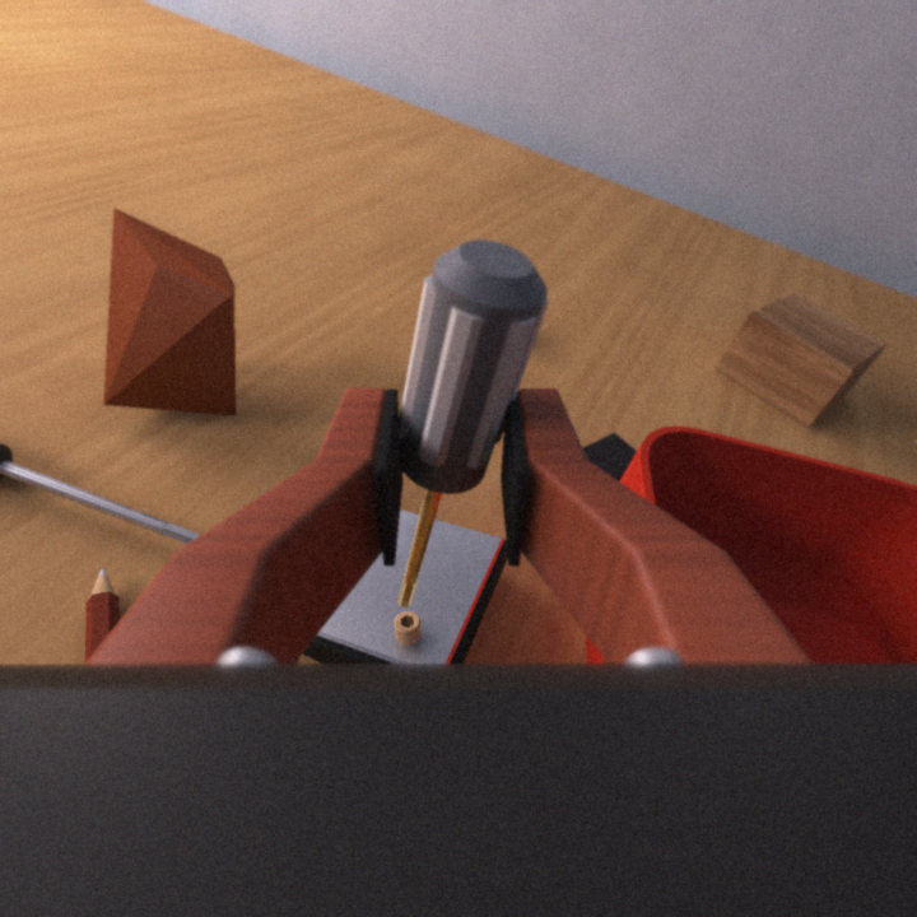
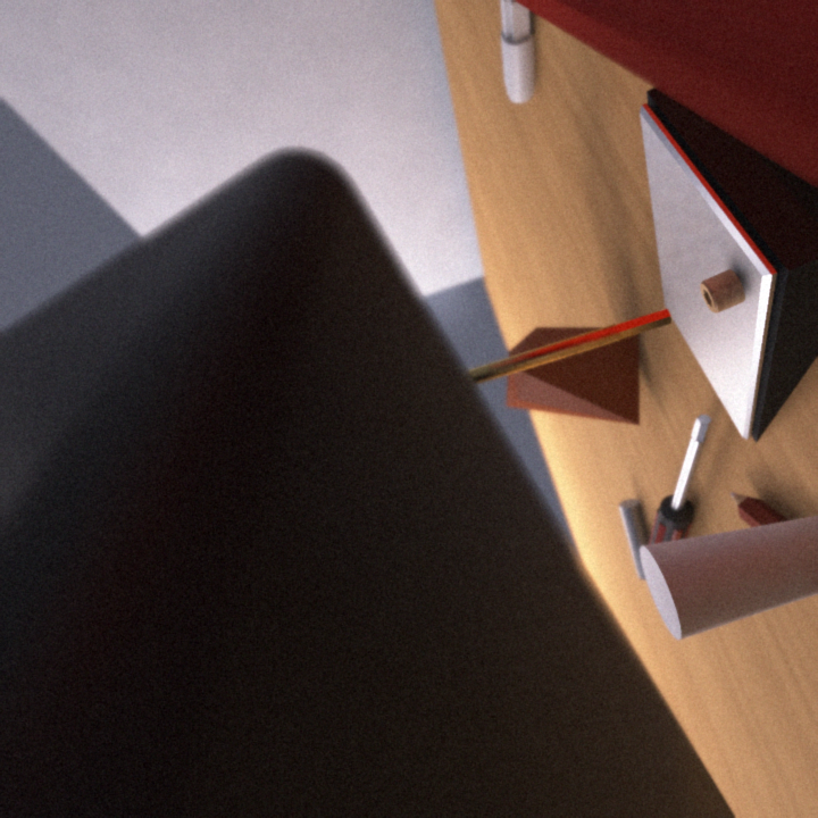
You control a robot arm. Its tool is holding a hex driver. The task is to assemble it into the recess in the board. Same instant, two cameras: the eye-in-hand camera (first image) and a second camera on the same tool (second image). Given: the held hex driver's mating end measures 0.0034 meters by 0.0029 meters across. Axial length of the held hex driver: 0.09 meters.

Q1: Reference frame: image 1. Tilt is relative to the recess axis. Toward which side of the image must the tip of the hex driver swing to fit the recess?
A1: Right
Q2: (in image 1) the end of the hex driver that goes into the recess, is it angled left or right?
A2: left
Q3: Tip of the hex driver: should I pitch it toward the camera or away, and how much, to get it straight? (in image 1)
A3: Toward, 6°
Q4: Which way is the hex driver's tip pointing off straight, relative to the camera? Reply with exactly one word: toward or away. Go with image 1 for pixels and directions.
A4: away
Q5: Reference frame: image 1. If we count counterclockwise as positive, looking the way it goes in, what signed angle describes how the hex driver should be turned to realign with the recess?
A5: -21°
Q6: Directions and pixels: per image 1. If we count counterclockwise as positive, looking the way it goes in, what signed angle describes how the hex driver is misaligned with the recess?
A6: 21°
